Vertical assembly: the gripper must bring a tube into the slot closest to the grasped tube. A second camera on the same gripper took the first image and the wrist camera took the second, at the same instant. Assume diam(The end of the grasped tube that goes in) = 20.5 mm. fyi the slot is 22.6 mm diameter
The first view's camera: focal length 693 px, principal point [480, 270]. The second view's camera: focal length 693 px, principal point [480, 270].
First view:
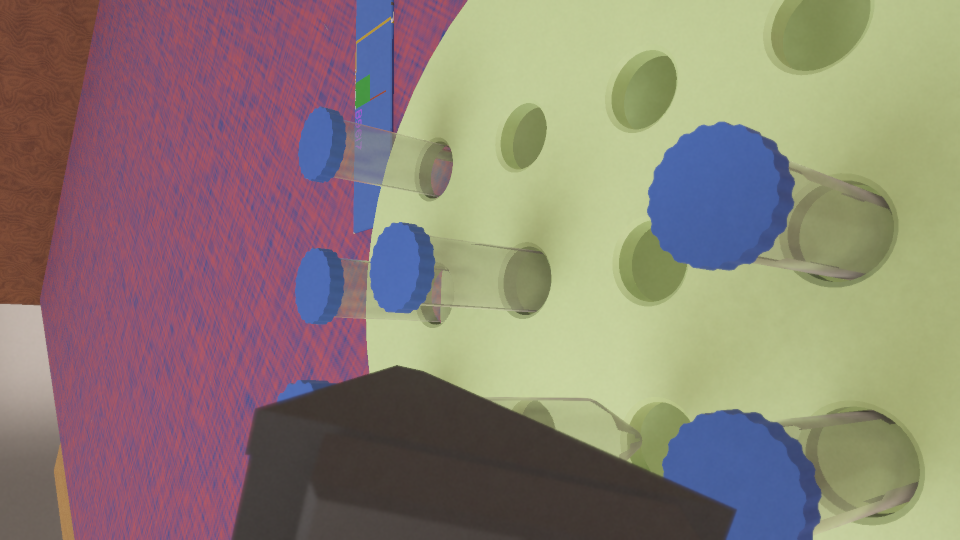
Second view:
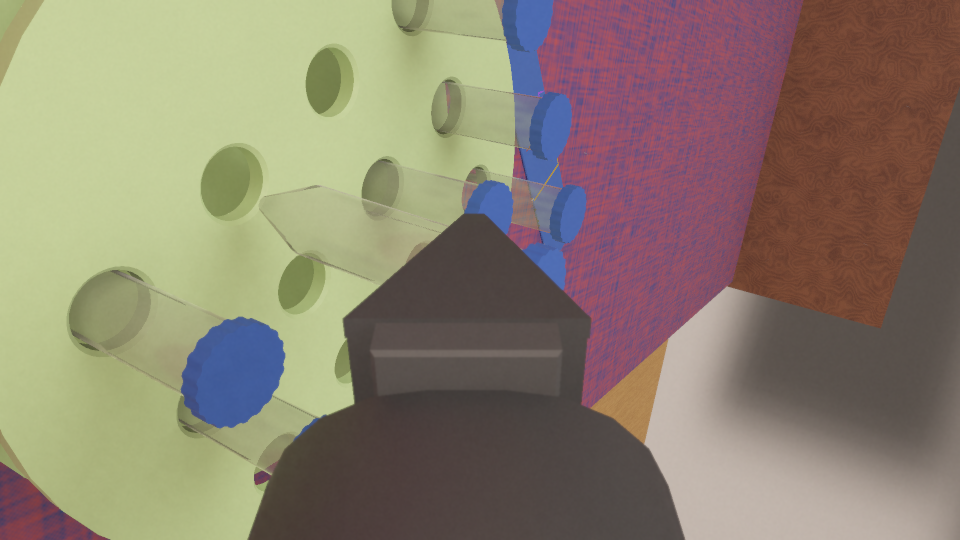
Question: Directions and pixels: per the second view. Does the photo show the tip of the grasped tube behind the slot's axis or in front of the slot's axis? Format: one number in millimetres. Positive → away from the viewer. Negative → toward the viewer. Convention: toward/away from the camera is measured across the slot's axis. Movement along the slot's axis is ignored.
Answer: 1.2
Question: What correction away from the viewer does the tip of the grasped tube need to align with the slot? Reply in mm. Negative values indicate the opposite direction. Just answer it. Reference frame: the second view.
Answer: -1.2
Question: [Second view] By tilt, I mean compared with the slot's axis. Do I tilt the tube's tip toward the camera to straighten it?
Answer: No.
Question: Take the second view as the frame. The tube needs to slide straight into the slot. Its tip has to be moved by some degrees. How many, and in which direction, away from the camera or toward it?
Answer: 2 degrees, away from the camera.
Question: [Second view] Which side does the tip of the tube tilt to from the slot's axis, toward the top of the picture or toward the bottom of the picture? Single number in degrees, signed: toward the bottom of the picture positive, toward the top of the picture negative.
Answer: -1
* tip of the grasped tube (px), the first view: [633, 439]
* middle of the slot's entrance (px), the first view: [658, 445]
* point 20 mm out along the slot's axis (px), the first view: [609, 452]
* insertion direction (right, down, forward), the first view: [0.76, 0.08, 0.64]
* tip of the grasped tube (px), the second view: [265, 204]
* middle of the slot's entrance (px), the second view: [236, 185]
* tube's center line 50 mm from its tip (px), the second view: [401, 252]
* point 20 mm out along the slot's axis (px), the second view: [283, 199]
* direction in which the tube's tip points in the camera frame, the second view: [-0.85, -0.29, 0.45]
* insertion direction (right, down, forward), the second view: [-0.84, -0.26, 0.47]
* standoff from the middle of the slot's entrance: 12.6 mm
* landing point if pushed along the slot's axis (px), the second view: [236, 195]
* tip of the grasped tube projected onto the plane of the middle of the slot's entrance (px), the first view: [663, 436]
